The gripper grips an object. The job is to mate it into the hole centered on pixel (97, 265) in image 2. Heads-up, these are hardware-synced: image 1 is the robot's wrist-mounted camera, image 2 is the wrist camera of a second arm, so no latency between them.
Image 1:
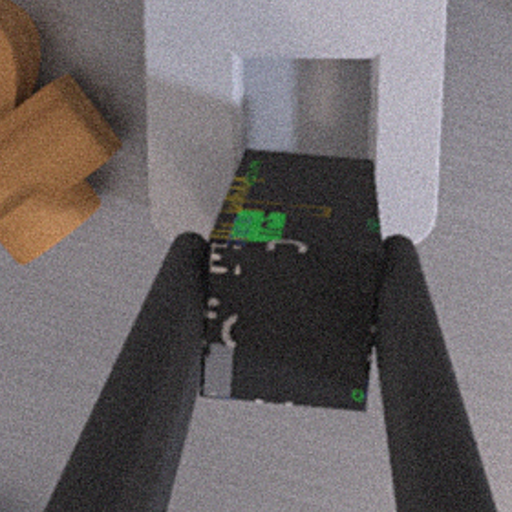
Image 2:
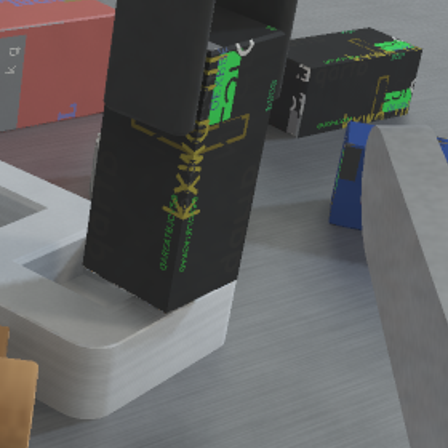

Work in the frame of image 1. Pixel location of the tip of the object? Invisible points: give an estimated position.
(304, 214)
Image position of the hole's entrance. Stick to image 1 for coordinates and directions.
(304, 125)
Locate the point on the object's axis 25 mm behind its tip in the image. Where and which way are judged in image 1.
(298, 257)
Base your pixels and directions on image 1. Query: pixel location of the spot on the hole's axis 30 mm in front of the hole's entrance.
(302, 158)
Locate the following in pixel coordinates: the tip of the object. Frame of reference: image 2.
(159, 275)
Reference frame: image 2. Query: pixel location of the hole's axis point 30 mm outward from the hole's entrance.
(115, 137)
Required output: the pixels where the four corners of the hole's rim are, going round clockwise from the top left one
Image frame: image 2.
(19, 260), (89, 230), (174, 269), (107, 304)
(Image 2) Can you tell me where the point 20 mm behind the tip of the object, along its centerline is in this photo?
(174, 190)
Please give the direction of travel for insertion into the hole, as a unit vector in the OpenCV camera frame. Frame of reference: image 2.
[-0.12, 0.89, 0.43]
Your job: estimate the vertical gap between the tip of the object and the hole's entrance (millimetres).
4.3 mm
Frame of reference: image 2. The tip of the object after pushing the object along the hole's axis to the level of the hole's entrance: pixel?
(156, 293)
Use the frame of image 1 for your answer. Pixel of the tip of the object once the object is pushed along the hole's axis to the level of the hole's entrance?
(304, 208)
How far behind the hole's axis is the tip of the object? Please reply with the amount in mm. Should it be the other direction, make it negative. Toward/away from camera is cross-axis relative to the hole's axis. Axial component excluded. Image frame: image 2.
-8.6
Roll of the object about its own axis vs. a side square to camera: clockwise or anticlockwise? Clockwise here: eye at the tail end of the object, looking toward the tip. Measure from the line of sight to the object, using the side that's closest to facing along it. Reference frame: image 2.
clockwise
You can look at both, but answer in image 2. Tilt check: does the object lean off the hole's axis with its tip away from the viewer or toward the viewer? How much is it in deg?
away, 1.8 deg
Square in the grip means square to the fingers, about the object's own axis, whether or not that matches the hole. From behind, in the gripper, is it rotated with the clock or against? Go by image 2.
with
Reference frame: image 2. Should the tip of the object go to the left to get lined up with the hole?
yes
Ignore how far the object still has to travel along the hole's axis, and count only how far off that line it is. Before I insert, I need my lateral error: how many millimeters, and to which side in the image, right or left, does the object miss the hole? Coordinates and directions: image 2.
13.3 mm, right
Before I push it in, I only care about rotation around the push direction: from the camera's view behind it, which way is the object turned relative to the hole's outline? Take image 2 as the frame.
Clockwise
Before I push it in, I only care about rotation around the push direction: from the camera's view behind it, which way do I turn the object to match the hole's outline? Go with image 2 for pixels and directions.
Counterclockwise
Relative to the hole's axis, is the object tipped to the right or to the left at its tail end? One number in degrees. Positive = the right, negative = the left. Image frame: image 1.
-1.4
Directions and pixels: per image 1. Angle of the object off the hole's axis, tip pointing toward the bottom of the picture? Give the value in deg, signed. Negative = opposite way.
-1.2
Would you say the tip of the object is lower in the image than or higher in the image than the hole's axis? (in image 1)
lower
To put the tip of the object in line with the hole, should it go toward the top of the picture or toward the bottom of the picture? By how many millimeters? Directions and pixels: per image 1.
up, 15.9 mm
